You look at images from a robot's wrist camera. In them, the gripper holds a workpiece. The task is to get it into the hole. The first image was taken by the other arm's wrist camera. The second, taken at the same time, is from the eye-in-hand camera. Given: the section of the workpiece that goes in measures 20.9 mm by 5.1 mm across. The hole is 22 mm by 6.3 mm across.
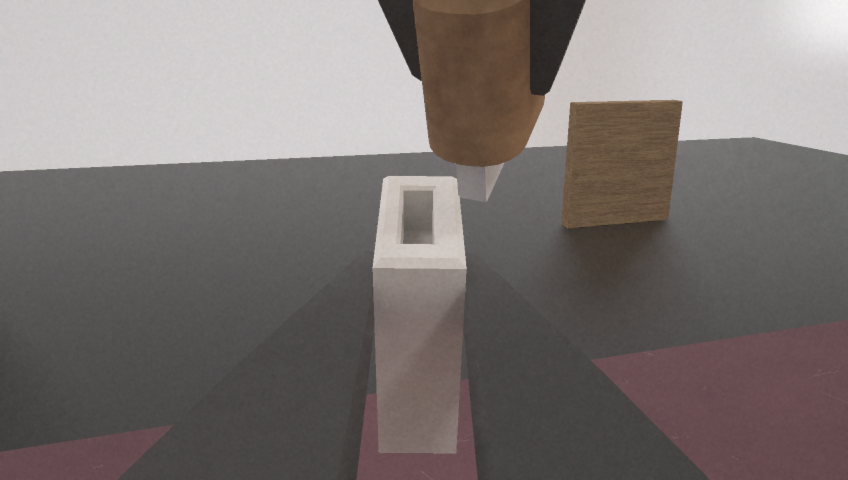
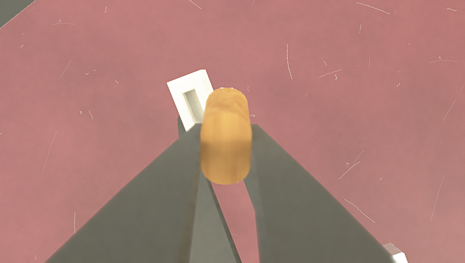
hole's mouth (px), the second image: (197, 113)
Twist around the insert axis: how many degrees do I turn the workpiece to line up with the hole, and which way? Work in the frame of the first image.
21.4°, counterclockwise
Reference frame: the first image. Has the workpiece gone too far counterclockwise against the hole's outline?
No
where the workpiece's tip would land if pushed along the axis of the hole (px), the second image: (226, 107)
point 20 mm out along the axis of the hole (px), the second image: (194, 119)
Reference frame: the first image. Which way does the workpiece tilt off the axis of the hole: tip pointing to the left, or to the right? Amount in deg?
right, 5.5°
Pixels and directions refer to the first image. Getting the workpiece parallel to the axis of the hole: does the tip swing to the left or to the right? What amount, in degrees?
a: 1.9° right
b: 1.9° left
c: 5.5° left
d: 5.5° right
c
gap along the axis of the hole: 0.0114 m
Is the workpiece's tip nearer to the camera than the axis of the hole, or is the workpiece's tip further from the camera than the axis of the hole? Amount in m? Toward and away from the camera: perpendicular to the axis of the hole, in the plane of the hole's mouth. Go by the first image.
nearer, 0.0014 m
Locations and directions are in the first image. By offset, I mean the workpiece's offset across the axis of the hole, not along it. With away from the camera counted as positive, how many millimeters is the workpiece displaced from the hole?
-1.4 mm
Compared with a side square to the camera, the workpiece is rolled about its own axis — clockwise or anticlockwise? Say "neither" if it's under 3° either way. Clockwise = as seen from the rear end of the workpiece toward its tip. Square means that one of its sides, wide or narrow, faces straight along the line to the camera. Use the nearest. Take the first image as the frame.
clockwise
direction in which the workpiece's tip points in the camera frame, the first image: [0.10, 0.70, 0.70]
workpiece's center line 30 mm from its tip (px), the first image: (484, 13)
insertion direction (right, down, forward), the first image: [-0.01, 0.85, 0.52]
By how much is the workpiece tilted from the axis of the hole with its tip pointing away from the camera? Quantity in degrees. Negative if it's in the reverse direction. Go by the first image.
+13.9
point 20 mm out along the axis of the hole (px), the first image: (418, 116)
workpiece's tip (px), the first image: (489, 165)
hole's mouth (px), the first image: (417, 212)
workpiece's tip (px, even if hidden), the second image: (226, 110)
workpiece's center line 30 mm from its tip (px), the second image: (226, 141)
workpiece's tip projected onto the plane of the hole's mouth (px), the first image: (486, 218)
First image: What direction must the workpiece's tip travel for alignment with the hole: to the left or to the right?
left
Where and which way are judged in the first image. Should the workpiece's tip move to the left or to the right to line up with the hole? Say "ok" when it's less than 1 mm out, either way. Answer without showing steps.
left
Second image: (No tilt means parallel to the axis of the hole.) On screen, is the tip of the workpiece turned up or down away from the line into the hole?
up
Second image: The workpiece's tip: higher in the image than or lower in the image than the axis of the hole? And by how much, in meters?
higher, 0.0027 m
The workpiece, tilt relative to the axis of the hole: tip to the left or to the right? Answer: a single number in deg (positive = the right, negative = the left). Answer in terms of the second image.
+1.2
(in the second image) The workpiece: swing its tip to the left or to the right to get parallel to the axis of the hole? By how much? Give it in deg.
left, 1.2°
